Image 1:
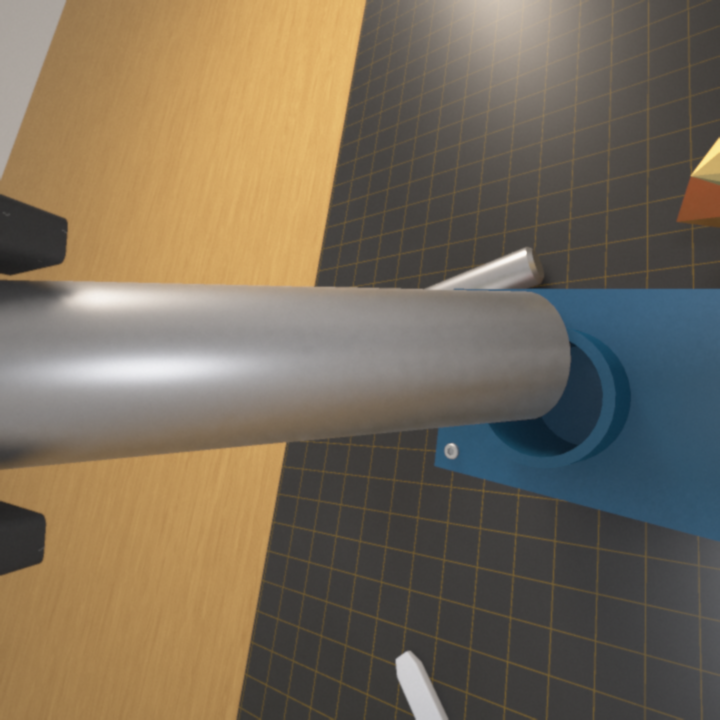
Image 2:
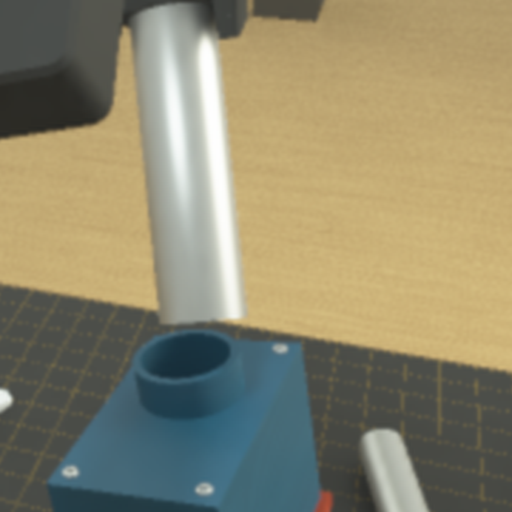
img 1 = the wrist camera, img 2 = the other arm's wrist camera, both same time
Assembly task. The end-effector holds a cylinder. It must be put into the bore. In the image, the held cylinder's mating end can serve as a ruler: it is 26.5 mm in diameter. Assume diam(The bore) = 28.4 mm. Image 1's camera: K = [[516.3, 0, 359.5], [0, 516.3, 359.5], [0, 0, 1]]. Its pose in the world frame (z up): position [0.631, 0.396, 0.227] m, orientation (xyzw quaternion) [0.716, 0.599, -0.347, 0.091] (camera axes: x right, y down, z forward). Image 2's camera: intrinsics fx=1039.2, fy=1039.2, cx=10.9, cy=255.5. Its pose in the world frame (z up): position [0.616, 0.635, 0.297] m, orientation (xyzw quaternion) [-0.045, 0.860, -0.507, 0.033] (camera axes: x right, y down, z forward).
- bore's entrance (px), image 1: (537, 394)
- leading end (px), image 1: (522, 355)
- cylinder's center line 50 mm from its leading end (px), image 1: (289, 364)
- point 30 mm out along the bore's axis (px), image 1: (474, 394)
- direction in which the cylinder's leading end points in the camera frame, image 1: [0.92, -0.03, 0.39]
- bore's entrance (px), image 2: (185, 355)
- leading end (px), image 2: (203, 320)
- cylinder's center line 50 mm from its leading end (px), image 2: (186, 158)
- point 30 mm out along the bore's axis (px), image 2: (169, 269)
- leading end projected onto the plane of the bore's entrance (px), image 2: (209, 358)
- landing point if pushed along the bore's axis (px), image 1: (545, 359)
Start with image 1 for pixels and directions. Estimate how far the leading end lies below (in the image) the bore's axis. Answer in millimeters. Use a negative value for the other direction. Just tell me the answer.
-8.4
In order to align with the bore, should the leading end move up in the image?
no
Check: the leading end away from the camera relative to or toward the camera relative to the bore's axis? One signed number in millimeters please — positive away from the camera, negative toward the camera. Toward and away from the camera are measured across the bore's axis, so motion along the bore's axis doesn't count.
-1.3
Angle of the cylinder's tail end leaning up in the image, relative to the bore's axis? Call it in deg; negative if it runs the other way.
-6
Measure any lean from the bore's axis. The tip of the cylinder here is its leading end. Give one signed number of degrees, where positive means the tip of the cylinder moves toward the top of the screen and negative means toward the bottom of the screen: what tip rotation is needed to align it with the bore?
-6
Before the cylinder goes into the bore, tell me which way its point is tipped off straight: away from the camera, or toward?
Toward
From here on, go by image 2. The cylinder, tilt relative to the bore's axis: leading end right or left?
left
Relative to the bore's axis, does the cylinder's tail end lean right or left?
right
